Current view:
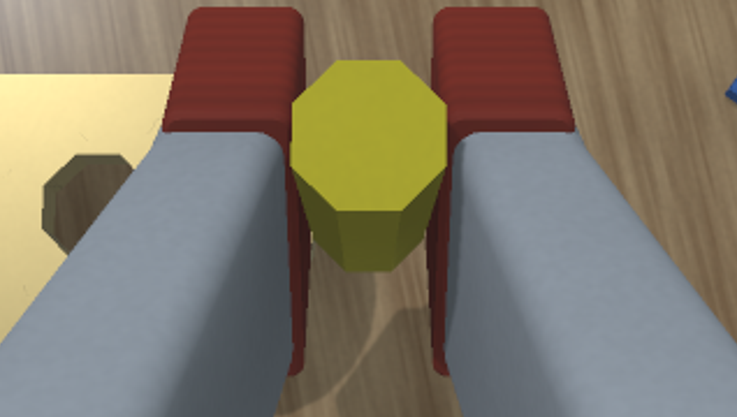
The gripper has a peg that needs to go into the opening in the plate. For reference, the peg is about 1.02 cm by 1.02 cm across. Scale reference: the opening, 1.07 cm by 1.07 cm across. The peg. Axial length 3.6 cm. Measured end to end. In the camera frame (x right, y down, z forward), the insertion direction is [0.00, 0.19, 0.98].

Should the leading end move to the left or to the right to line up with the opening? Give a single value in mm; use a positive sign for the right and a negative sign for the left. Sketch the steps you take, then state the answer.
Leading end at (368, 217), opening at (95, 206)
Gap along the axis ≈ 7.9 mm
Pushed straight in, it lands at (368, 230)
Its miss has a component of 273.1 px to the right
Scale that way ≈ 9.98 px/mm
Offset = 273.1 / 9.98 = 27.4 mm
Answer: -27.4
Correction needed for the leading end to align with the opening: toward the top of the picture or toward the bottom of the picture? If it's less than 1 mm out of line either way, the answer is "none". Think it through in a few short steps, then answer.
Leading end at (368, 217), opening at (95, 206)
Gap along the axis ≈ 7.9 mm
Pushed straight in, it lands at (368, 230)
Its miss has a component of 23.7 px toward the bottom of the picture
Scale that way ≈ 9.87 px/mm
Offset = 23.7 / 9.87 = 2.4 mm
Answer: Up
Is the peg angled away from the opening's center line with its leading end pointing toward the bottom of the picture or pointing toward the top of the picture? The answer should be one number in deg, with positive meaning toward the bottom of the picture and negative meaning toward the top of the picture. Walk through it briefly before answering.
Leading end at (368, 217)
30 mm back along its center line: (368, 152)
If it were straight, that would be at (368, 151)
The difference has a component of 0.9 px toward the bottom of the picture
At about 13.84 px/mm, that's 0.9 / 13.84 = 0.1 mm
Its tail end leans asin(0.1 / 30) = 0° that way
Answer: 0
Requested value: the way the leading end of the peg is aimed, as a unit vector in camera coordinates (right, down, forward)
[0.00, 0.19, 0.98]
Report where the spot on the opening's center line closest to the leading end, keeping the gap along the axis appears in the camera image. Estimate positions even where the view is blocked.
(77, 192)
